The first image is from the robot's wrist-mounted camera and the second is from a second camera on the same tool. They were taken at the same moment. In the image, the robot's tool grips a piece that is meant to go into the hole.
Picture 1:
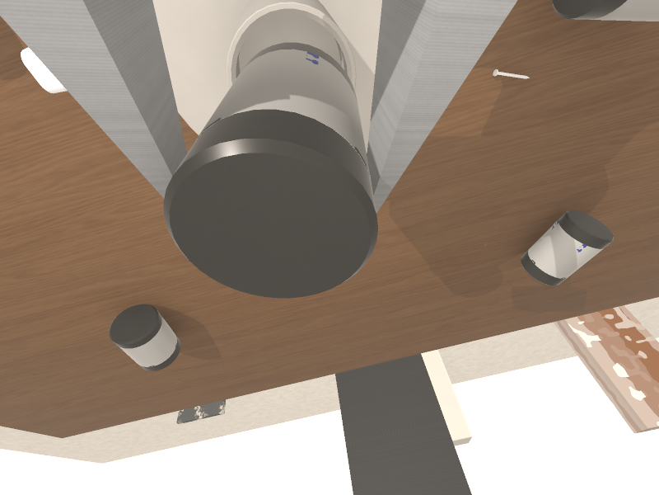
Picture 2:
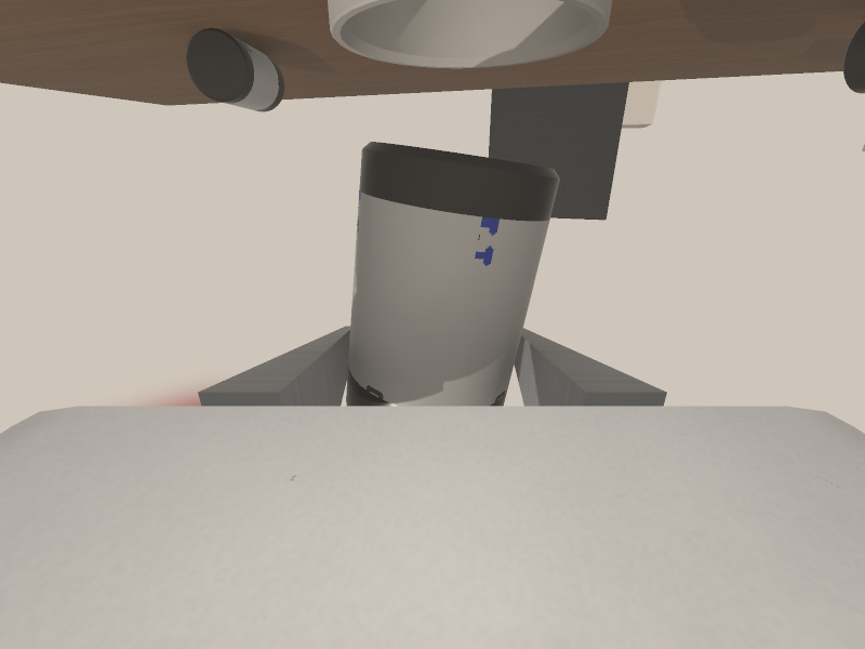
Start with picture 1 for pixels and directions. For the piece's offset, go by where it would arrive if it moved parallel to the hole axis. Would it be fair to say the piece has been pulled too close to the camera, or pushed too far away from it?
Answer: pushed
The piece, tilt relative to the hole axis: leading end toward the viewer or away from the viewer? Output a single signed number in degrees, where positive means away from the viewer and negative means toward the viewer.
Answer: +1
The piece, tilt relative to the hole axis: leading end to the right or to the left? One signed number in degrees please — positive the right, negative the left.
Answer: +8
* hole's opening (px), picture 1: [293, 84]
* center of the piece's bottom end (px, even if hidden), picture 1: [297, 112]
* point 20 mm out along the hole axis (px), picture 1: [296, 99]
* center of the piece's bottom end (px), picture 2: [462, 156]
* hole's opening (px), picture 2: [465, 40]
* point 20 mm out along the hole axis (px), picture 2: [463, 132]
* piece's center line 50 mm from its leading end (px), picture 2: [436, 322]
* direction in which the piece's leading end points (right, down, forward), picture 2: [0.14, -0.91, -0.38]
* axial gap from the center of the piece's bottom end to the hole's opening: 0.0255 m
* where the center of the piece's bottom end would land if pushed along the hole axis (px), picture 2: [465, 44]
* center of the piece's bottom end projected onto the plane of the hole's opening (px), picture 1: [293, 91]
